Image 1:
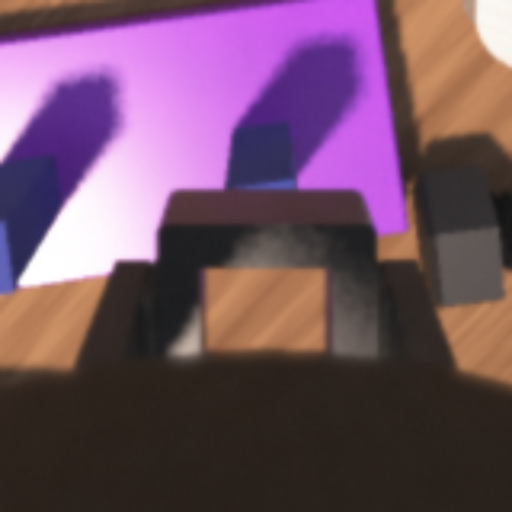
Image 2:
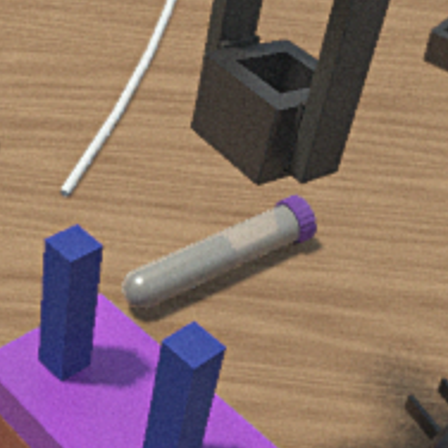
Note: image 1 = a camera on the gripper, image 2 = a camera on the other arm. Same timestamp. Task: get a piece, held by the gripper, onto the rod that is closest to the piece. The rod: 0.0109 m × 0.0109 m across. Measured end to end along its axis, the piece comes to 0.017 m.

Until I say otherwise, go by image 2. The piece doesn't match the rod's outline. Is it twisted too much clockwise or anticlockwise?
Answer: clockwise
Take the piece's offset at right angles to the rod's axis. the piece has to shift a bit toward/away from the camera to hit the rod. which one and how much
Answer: toward, 4.9 mm
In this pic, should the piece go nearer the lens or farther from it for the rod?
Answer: Nearer
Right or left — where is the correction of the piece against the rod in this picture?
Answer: Left
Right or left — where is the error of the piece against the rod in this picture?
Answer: Right
